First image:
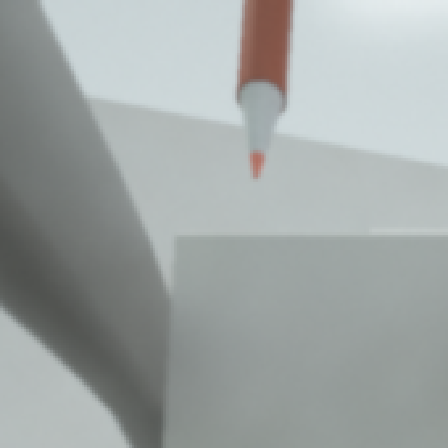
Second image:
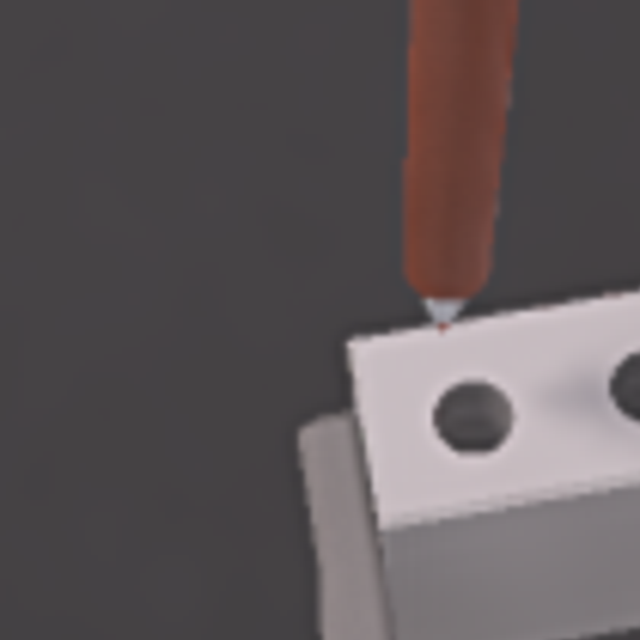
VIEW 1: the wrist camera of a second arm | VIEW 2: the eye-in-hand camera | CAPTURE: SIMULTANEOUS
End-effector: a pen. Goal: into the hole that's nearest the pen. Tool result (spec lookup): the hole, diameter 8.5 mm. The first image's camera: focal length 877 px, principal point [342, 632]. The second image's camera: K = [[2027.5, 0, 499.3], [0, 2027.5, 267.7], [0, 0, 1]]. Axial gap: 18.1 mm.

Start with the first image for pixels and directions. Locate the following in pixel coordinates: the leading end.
[256, 176]
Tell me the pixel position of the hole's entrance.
[270, 275]
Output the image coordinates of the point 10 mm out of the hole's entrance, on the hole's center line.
[271, 213]
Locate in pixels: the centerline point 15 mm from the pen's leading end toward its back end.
[262, 91]
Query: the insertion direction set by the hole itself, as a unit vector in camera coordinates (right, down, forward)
[0.00, 0.97, -0.23]
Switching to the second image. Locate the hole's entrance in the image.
[473, 417]
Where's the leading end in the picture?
[442, 328]
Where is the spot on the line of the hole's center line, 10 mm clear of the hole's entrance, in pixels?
[474, 378]
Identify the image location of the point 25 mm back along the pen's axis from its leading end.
[451, 204]
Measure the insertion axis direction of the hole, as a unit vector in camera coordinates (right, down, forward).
[-0.02, 0.45, 0.89]
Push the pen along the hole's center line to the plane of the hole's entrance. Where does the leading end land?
[443, 401]
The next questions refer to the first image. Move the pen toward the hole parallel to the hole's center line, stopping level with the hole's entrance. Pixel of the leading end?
[252, 285]
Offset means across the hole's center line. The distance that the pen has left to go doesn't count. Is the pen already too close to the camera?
No
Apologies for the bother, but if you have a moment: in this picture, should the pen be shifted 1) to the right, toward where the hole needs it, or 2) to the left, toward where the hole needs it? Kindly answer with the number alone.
1
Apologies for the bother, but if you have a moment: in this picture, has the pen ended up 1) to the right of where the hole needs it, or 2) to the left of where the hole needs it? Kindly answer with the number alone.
2
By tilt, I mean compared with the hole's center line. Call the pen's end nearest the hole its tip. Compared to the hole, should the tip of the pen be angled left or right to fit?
Right.
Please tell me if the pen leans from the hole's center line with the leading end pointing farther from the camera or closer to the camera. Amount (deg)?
1° farther
